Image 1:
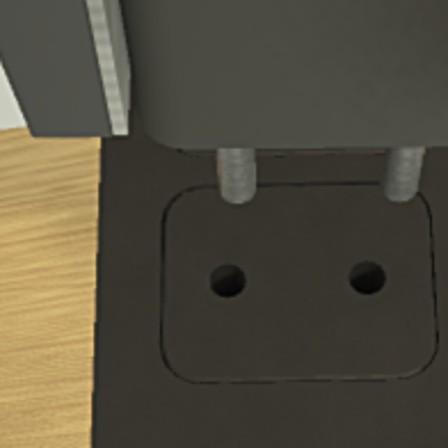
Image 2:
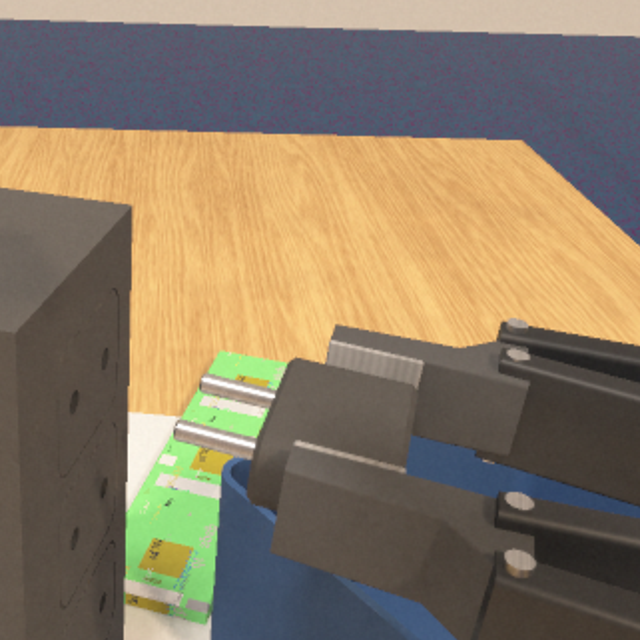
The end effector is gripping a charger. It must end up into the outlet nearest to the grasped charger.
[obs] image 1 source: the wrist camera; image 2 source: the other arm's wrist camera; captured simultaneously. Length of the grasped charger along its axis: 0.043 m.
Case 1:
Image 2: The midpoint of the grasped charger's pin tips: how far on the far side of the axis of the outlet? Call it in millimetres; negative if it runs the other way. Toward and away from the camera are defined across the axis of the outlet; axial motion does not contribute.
-2.1

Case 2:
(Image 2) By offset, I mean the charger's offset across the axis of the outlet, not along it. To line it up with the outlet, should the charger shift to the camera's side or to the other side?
the other side

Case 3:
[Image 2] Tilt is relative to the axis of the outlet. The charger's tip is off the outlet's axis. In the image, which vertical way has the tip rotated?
Up

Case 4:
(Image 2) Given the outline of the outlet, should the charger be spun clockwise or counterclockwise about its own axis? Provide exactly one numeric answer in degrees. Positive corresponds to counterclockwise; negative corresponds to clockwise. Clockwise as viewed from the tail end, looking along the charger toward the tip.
0
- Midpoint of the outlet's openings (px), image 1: (297,279)
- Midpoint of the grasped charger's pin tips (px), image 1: (318,189)
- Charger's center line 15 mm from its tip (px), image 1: (322,104)
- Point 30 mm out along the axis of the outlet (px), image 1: (296,152)
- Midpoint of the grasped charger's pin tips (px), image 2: (189,404)
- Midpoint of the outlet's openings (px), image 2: (90,379)
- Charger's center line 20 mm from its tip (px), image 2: (285,429)
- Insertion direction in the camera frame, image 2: [-0.96, -0.15, 0.25]
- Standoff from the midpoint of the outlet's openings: 22.2 mm
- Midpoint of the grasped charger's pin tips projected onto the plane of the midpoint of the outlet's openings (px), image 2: (86,385)
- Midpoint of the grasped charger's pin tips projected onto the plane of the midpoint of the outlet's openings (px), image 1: (315,278)

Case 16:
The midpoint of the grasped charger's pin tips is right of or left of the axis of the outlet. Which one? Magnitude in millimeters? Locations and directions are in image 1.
2.5 mm right
